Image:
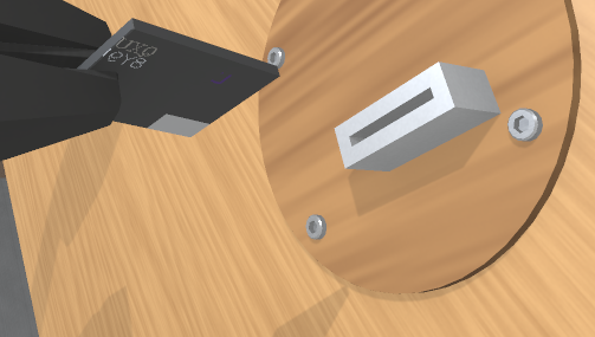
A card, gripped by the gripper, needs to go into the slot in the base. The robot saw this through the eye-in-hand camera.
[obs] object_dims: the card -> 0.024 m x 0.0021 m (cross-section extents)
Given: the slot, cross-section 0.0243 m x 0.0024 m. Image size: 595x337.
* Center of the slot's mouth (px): (388, 118)
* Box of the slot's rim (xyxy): [349, 87, 434, 146]
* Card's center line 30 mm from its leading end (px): (96, 67)
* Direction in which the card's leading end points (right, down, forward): [0.75, 0.21, 0.63]
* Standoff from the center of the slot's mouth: 38.8 mm
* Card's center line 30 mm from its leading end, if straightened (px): (78, 85)
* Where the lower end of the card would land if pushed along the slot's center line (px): (384, 121)
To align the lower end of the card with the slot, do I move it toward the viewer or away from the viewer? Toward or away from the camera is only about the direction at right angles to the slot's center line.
Toward
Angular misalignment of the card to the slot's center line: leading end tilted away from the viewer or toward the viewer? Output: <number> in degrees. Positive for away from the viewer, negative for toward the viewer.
9.9
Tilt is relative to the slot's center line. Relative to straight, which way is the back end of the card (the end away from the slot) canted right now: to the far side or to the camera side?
Camera side
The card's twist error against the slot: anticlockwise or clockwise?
The twist error is anticlockwise.
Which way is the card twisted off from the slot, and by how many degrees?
Counterclockwise, 3.9°
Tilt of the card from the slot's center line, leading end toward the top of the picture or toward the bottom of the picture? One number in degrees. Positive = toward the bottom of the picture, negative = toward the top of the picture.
6.0
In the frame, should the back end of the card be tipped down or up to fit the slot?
down
